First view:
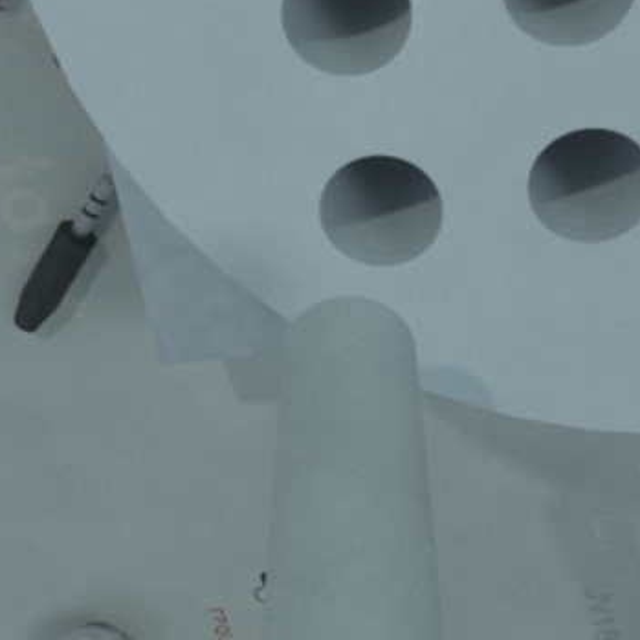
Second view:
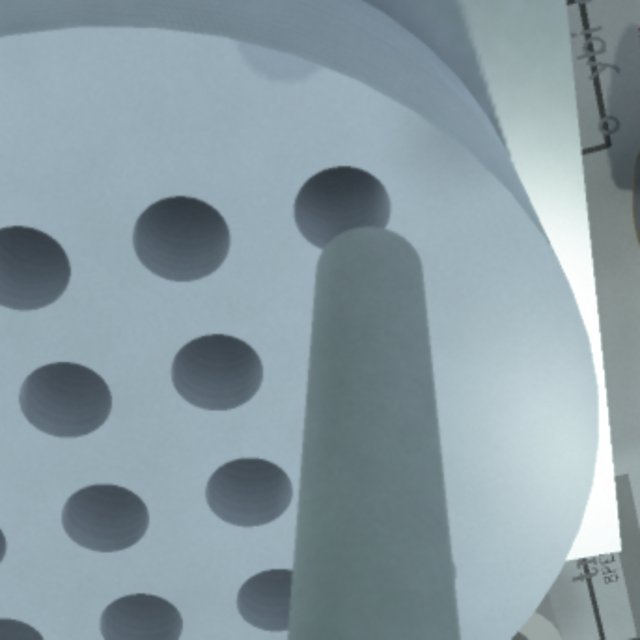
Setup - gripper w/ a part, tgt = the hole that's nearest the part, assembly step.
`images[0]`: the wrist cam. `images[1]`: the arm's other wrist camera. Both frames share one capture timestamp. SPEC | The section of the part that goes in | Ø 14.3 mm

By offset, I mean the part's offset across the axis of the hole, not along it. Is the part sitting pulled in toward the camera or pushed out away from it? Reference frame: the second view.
Pulled in toward the camera, 3.8 mm.
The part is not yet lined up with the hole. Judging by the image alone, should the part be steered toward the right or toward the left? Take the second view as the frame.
Toward the left
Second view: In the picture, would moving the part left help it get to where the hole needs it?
Yes
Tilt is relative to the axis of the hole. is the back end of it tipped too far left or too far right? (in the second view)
left
